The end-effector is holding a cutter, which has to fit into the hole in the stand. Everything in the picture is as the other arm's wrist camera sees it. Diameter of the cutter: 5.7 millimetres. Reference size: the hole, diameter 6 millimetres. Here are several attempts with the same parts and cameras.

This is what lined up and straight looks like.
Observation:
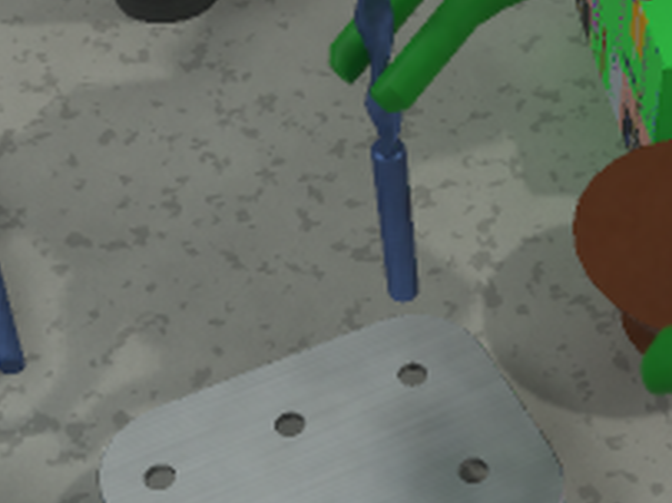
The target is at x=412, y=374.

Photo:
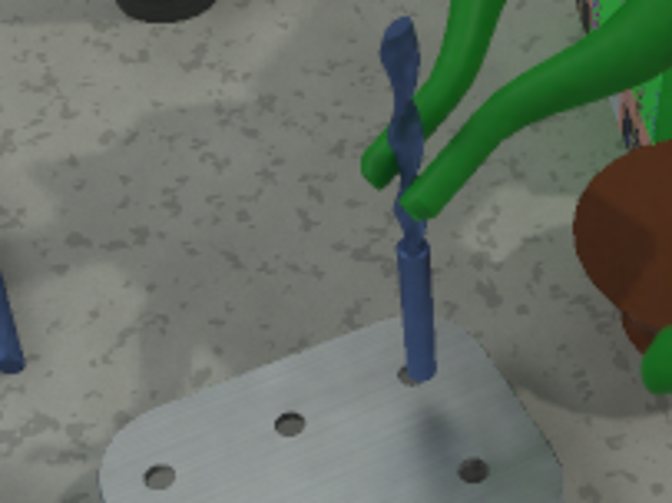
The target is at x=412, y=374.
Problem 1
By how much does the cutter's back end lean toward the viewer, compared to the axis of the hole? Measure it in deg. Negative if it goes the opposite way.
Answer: 0
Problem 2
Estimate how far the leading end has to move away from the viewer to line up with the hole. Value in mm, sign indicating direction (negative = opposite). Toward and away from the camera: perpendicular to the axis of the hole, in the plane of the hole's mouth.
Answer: 6.4
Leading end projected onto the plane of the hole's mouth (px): x=424, y=399

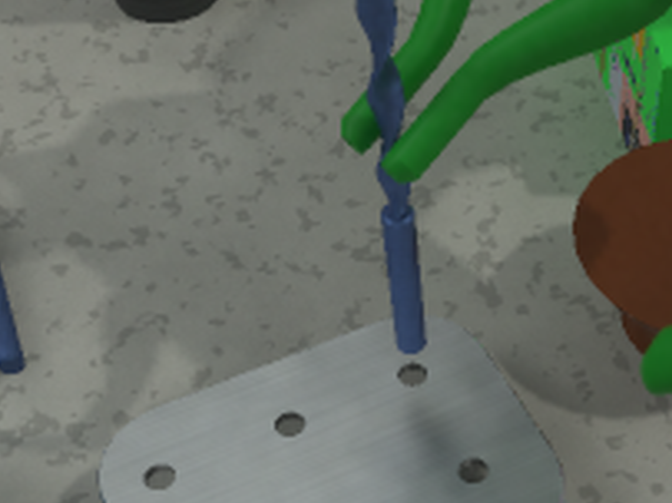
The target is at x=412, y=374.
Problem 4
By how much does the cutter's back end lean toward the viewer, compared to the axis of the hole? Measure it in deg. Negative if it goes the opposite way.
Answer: 0
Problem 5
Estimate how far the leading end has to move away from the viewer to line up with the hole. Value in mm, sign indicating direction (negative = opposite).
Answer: 4.0
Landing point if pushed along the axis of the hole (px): x=416, y=390

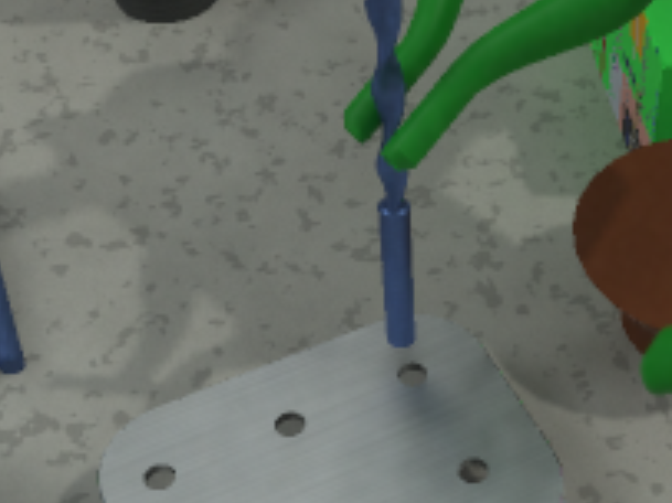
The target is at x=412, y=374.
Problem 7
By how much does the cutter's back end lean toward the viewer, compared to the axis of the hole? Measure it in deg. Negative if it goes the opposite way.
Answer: -5
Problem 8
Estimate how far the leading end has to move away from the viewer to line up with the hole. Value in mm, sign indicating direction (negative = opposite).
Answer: -5.7
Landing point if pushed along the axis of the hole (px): x=402, y=353

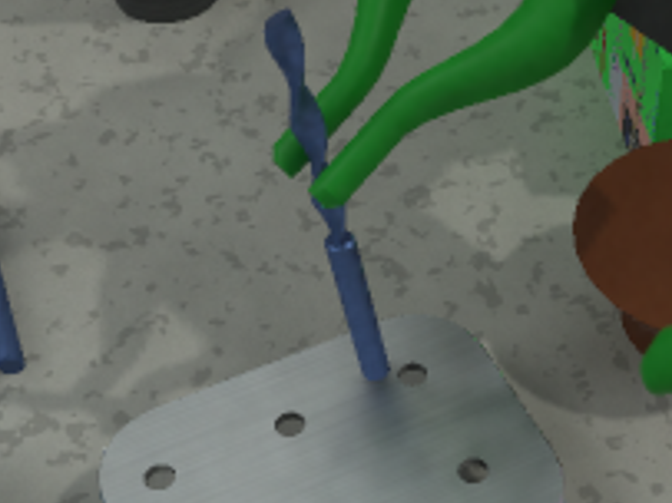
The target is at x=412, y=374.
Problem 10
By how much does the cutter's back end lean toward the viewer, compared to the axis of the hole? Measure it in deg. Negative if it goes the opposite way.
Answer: -7
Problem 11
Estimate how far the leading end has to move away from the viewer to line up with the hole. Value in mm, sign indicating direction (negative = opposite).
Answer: -1.2
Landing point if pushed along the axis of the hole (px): x=376, y=374

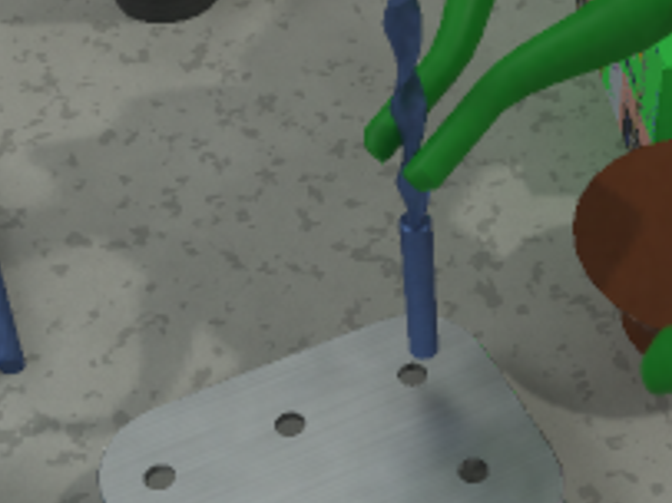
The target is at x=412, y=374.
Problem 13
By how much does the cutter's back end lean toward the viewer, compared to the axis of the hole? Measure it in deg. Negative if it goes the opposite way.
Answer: -1
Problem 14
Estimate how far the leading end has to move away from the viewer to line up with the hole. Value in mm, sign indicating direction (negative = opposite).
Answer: 1.5
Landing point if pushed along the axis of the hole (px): x=426, y=379

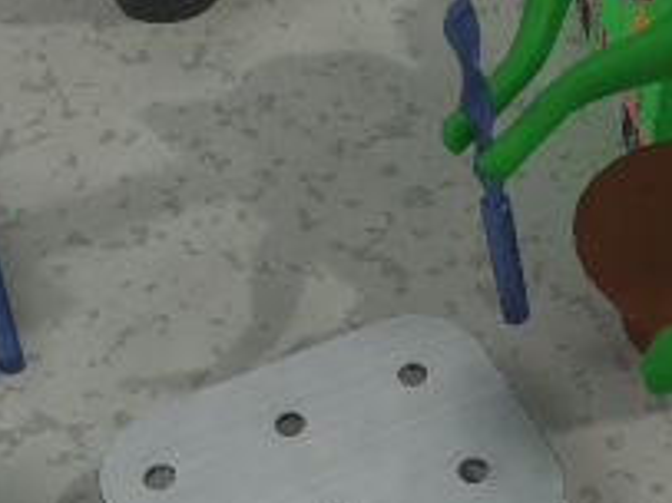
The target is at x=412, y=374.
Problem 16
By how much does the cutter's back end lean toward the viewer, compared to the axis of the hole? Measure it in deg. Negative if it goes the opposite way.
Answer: 3
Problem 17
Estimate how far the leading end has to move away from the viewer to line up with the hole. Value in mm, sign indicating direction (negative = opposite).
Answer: -14.1
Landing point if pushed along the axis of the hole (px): x=516, y=317

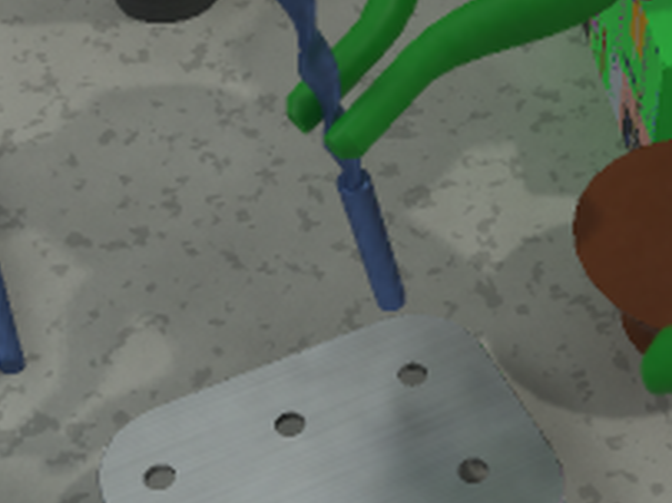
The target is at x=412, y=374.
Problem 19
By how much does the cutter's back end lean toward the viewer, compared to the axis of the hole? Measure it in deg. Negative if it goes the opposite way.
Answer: 6
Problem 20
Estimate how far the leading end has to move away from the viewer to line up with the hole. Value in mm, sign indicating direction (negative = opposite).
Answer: -1.9
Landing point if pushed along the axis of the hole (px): x=400, y=368
